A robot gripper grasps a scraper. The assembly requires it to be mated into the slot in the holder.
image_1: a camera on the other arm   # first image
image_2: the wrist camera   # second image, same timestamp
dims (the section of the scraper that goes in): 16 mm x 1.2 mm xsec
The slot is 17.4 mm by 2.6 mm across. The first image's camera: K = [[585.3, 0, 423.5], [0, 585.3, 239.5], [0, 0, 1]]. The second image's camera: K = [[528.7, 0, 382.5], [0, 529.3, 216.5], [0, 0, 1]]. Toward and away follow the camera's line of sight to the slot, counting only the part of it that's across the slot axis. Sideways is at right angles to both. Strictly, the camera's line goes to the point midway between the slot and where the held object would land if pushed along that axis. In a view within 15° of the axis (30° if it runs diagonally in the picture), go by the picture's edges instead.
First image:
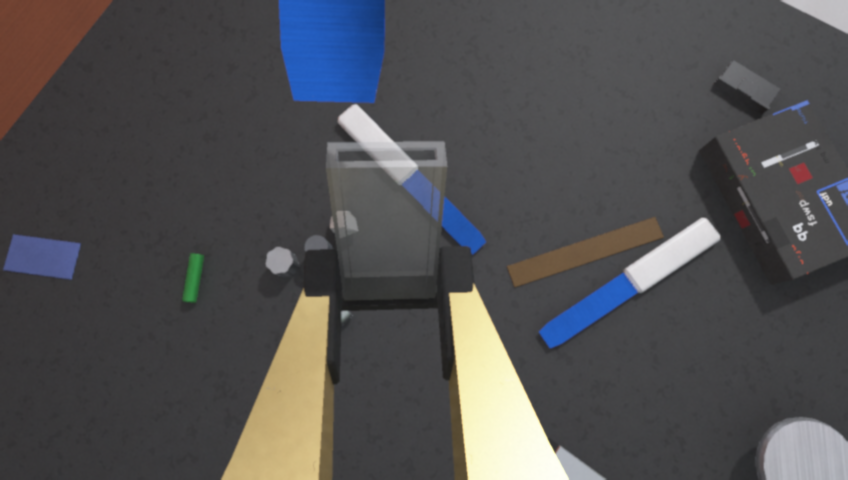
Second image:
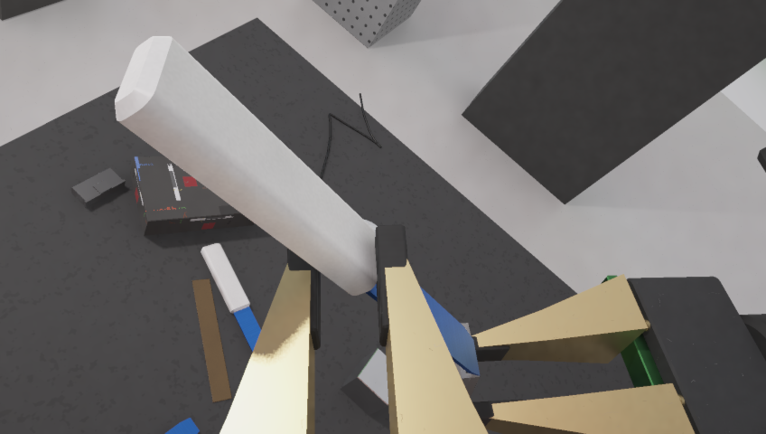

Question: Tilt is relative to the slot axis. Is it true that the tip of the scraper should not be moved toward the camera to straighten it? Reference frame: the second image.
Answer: No
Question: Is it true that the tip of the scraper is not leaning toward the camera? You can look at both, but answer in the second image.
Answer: Yes
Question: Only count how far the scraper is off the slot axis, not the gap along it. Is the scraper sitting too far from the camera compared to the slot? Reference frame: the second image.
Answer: No
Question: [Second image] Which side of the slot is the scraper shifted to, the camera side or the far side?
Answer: The camera side, 7.0 mm.
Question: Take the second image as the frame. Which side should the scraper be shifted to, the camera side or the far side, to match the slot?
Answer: The far side, 7.0 mm.
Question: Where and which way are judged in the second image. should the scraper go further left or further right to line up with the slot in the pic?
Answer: further left
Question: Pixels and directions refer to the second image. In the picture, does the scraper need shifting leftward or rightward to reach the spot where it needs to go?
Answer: It needs shifting leftward.
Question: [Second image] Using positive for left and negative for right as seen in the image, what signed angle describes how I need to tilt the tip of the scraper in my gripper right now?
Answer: 29°
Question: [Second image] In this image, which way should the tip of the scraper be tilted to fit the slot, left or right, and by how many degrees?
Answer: Left, 29 degrees
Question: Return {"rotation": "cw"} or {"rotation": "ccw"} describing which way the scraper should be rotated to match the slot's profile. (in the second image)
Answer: {"rotation": "ccw"}
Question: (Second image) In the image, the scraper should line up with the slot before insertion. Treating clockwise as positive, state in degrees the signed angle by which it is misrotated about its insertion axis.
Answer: +2°
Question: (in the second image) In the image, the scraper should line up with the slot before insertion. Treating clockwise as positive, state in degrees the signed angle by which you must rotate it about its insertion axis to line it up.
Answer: -2°
